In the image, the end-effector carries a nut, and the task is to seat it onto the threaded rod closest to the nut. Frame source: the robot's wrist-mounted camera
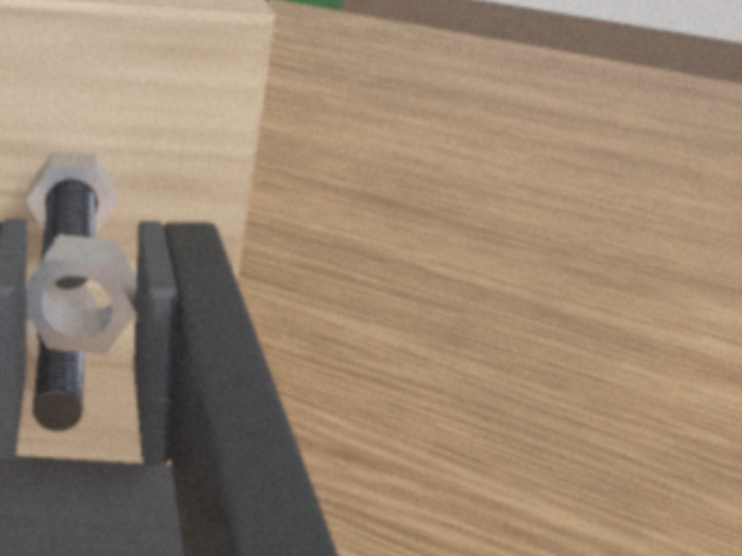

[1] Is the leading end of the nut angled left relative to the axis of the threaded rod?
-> no
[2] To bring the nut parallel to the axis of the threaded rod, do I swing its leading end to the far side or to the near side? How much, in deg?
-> 0 degrees
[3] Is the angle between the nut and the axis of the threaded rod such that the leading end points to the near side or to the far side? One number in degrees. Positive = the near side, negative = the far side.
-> 0
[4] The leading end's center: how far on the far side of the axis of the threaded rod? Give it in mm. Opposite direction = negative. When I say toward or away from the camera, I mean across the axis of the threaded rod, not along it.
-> -3
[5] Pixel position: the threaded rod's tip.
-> [67, 266]
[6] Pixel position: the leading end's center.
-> [87, 280]
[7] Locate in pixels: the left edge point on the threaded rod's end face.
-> [40, 265]
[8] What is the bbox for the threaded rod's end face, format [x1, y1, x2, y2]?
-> [40, 242, 94, 290]
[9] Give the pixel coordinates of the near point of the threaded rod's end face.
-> [68, 242]
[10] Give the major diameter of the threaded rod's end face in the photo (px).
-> 54 px
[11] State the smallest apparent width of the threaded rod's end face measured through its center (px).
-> 48 px
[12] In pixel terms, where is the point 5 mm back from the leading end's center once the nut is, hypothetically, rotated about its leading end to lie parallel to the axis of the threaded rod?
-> [86, 307]
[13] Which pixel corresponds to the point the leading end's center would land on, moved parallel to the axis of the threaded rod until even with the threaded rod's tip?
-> [88, 241]
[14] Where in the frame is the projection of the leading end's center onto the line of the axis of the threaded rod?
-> [64, 307]
